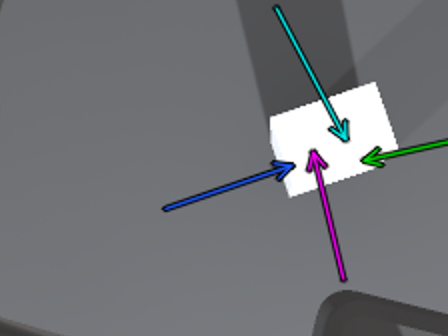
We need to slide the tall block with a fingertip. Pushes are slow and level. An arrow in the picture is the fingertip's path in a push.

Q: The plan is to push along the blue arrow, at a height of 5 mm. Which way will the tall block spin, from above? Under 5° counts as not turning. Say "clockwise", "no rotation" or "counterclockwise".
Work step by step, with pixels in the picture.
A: The push goes from (165, 208) to (291, 165).
In the picture, it goes mostly right.
The center of mass is at (327, 145). Projected to the push's height, it's at (323, 153).
The push's line passes through the center of mass.
Pushing right, through the center of mass, slides it with almost no turn.
Answer: no rotation
